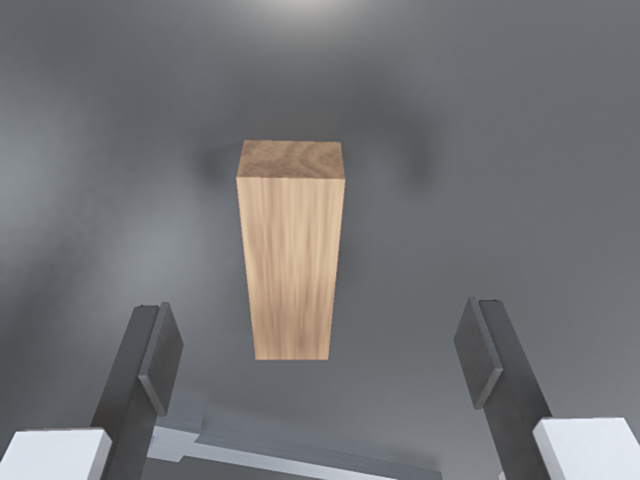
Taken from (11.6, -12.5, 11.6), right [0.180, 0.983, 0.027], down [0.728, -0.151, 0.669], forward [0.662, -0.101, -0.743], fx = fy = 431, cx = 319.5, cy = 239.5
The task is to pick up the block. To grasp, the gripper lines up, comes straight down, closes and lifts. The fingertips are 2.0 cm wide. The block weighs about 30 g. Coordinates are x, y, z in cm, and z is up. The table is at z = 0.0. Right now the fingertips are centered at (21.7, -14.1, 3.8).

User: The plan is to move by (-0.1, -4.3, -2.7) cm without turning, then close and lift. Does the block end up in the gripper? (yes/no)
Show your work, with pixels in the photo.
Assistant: Open fingertips: (75, 274) and (315, 271)
Their height above the table: 1.2 cm
Way in: a finger hits the block at (317, 268).
Answer: no

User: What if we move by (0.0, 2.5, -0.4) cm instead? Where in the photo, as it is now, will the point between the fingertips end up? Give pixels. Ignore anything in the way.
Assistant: (403, 298)

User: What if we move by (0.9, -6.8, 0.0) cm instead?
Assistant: (117, 365)
